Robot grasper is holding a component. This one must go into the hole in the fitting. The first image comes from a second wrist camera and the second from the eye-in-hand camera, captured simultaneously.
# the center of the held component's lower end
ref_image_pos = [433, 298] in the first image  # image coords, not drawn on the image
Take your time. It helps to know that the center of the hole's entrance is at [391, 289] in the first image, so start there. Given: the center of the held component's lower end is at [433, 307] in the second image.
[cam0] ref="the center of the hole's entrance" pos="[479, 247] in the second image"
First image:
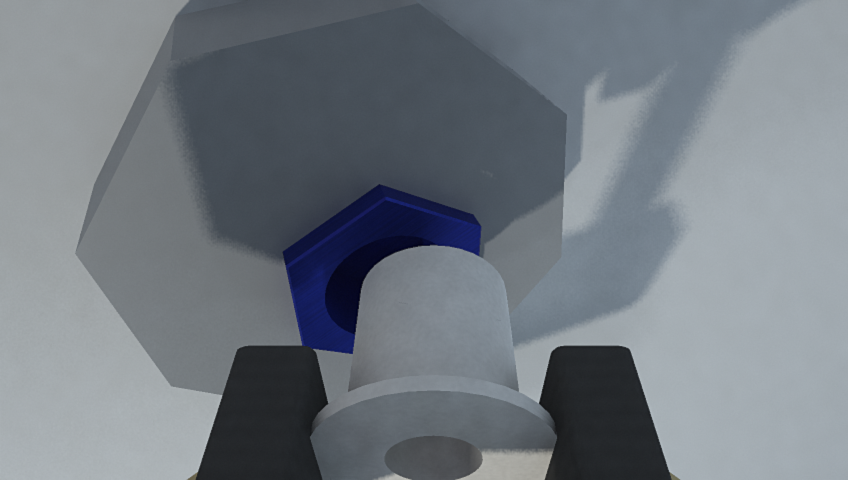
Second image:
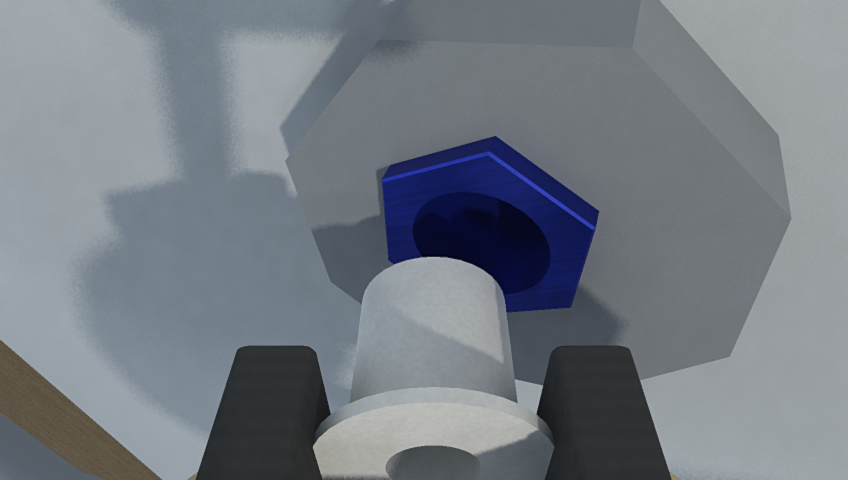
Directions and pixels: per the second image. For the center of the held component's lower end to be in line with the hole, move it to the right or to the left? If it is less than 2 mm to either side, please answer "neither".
Right
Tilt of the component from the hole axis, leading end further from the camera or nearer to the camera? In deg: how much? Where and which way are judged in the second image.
Further, 8°
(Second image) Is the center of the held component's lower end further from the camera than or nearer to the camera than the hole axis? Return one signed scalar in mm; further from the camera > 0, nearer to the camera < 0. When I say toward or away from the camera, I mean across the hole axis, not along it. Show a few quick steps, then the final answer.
The second image: leading end at [433, 307], hole at [479, 247]
The first image: leading end at [433, 298], hole at [391, 289]
Let g be the gap along the axis, d the offset away from the second image's camera, and s the offset to the right in the second image
s ≈ -3.5 mm
In the second image it looks 12.5 mm out along the axis: 0.75 g + 0.67 d + 0.02 s = 12.5
In the first image it looks 4.1 mm out along the axis: 0.7 g - 0.65 d - 0.3 s = 4.1
Solving: g = 10.7 mm, d = 6.8 mm
=> 6.8
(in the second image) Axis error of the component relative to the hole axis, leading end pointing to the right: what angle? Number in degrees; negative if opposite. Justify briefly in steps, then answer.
Leading end at [433, 307]
20 mm back along its center line: [433, 413]
If it were straight, that would be at [390, 411]
The difference has a component of 40.4 px to the right
At about 6.85 px/mm, that's 40.4 / 6.85 = 5.9 mm
Its back end leans asin(5.9 / 20) = 17° that way, so its leading end points to the left
=> -17
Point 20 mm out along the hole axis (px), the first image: [423, 370]
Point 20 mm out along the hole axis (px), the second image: [444, 339]
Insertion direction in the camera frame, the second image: [0.32, -0.69, 0.65]
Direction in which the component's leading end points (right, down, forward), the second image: [0.00, -0.67, 0.74]
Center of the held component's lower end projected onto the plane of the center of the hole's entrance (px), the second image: [452, 263]
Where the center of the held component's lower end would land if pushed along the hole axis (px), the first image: [415, 259]
